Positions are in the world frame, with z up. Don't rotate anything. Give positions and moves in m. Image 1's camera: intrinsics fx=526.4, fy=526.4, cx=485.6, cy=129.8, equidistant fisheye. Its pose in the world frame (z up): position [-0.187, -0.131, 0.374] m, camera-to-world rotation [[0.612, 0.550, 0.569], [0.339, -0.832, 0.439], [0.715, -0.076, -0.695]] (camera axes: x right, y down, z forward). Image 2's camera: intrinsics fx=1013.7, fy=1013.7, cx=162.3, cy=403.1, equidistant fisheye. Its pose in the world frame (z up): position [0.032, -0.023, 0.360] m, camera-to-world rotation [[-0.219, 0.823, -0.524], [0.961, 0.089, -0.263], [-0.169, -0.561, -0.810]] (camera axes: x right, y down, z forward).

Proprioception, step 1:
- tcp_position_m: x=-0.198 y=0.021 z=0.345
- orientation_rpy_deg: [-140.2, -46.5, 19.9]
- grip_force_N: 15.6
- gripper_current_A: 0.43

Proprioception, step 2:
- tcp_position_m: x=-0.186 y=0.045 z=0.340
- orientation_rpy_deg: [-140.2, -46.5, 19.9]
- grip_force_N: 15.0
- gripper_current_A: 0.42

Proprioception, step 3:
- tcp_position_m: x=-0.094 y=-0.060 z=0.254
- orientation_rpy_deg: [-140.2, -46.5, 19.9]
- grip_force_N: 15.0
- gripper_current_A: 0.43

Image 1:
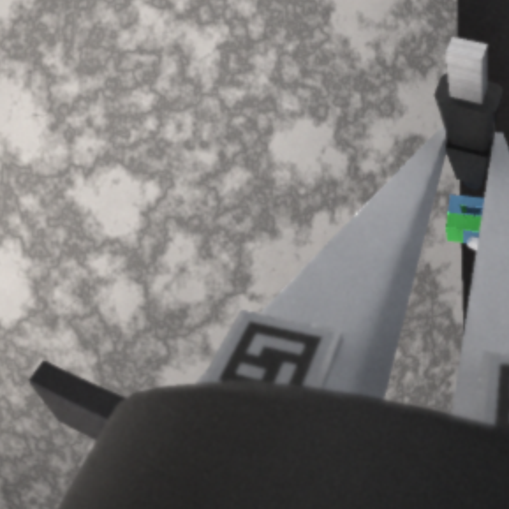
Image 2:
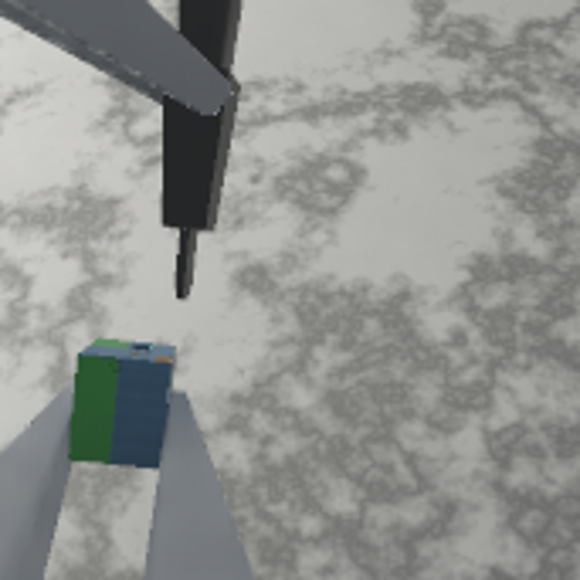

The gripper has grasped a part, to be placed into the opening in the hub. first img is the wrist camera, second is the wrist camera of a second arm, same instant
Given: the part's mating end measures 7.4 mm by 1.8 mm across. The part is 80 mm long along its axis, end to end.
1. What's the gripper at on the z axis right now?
0.254

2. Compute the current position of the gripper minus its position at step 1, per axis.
x=0.104 y=-0.081 z=-0.091

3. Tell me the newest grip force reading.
15.0 N
